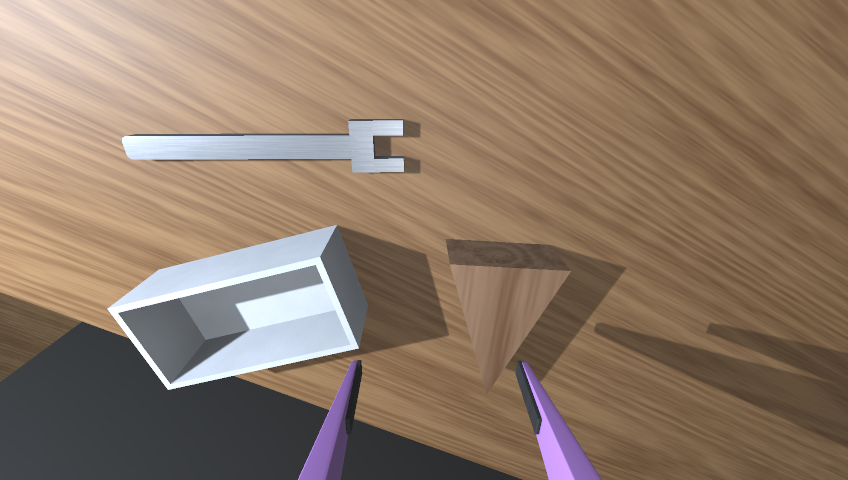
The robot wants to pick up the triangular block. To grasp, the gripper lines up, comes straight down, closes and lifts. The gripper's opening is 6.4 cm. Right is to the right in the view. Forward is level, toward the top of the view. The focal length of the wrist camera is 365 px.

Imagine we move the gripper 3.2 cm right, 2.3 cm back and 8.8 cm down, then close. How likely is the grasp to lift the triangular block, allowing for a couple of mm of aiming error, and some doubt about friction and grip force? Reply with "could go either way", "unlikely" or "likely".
unlikely
